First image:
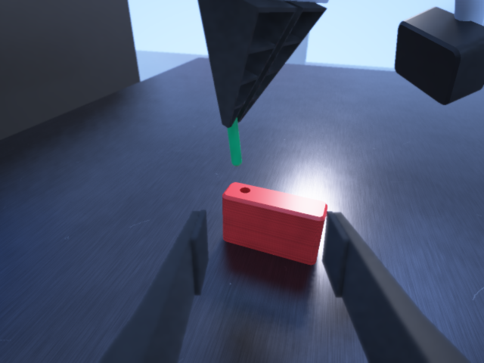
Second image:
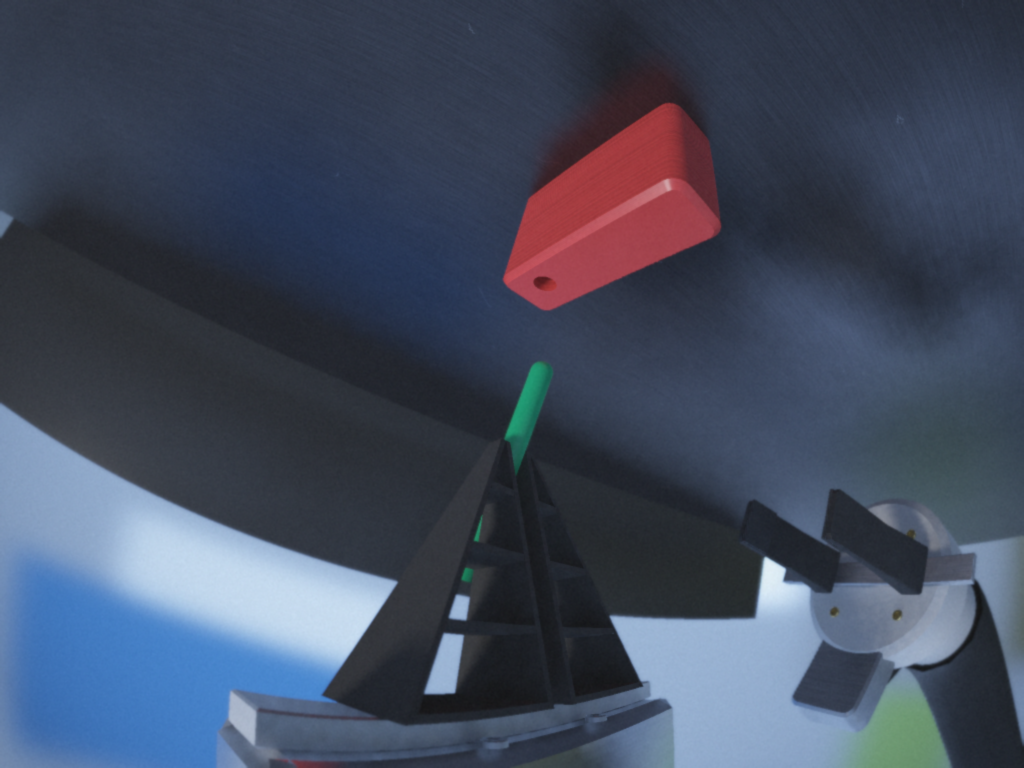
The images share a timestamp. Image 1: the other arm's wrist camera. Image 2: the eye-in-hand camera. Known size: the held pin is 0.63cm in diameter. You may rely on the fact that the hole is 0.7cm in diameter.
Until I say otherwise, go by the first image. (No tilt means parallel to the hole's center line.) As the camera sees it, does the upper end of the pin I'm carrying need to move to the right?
Yes

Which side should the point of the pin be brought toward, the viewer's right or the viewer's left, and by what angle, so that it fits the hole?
The viewer's left, 7°

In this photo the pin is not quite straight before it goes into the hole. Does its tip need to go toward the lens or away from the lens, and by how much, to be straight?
Away from the lens, 5°

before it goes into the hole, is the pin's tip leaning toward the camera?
yes

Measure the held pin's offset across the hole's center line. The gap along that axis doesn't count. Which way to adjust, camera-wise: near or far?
Far.

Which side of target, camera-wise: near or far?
Near.
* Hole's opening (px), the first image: (245, 190)
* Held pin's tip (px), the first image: (237, 165)
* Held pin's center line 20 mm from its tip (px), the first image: (233, 133)
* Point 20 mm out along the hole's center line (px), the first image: (246, 162)
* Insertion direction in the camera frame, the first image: [-0.02, 0.85, 0.52]
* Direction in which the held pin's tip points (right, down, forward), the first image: [0.10, 0.89, 0.44]
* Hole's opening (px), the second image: (544, 283)
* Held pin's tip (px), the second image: (545, 362)
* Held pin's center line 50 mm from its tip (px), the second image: (480, 535)
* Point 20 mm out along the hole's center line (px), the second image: (530, 342)
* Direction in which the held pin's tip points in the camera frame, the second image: [0.35, -0.89, 0.28]
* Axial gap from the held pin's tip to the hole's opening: 21.5 mm
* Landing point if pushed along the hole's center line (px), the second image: (558, 300)
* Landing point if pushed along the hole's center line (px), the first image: (236, 195)
